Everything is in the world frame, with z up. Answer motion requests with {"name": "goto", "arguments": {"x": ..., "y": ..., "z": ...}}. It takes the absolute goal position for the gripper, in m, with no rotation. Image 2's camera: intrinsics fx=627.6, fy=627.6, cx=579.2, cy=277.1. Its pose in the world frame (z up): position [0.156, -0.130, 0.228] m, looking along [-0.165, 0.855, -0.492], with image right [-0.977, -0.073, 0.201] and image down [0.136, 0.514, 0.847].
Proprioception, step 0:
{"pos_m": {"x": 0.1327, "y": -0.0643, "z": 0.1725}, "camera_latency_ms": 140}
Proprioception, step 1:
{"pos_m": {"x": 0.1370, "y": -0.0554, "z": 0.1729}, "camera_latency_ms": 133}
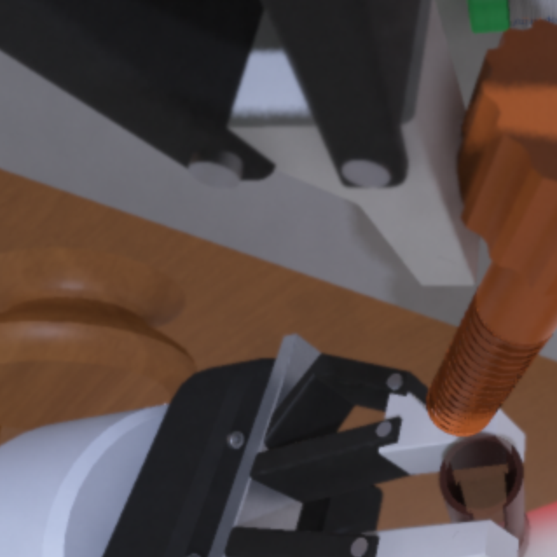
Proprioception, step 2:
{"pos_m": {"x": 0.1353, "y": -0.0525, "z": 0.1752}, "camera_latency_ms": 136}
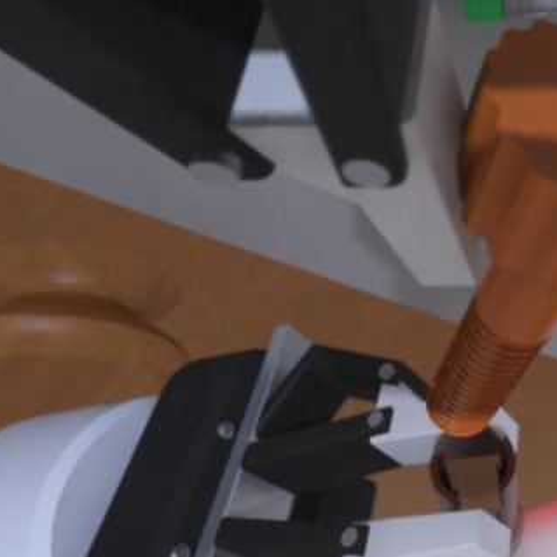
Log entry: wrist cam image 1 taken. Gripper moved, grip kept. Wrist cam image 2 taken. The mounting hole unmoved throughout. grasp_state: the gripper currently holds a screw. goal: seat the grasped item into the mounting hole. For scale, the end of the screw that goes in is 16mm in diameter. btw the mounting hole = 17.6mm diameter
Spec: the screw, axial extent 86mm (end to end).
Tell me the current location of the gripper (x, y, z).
{"x": 0.1353, "y": -0.0525, "z": 0.1752}

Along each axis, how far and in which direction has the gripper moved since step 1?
{"x": -0.0017, "y": 0.0029, "z": 0.0023}

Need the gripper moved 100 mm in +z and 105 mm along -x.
{"name": "goto", "arguments": {"x": 0.0303, "y": -0.0525, "z": 0.2752}}
